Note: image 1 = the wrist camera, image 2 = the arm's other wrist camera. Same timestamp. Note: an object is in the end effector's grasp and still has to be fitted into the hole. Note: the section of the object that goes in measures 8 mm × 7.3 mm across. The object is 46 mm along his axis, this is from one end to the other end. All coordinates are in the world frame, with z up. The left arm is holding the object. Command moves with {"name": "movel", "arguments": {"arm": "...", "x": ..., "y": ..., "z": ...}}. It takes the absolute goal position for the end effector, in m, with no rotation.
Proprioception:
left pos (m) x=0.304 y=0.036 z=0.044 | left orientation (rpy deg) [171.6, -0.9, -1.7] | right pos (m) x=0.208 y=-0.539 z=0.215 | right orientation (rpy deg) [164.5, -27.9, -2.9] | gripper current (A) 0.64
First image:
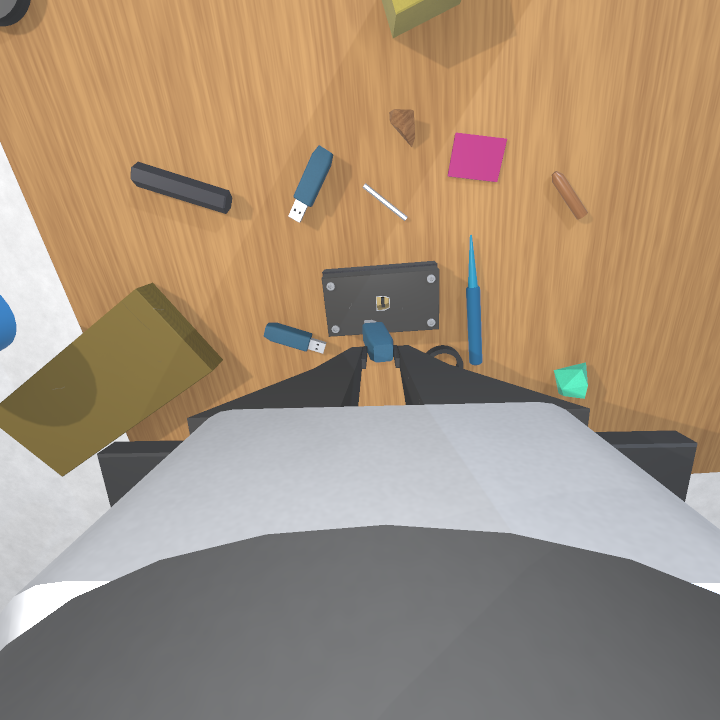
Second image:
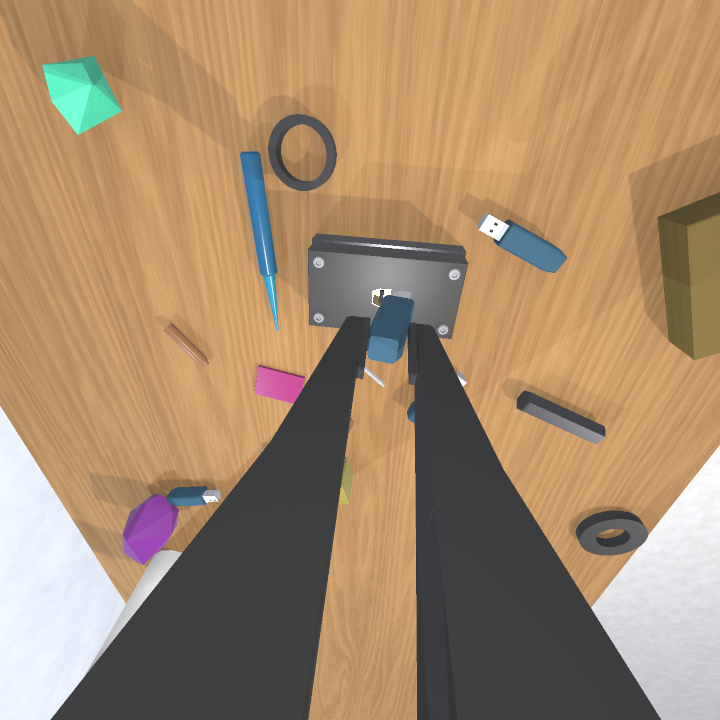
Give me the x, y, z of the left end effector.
x=0.304 y=0.036 z=0.044
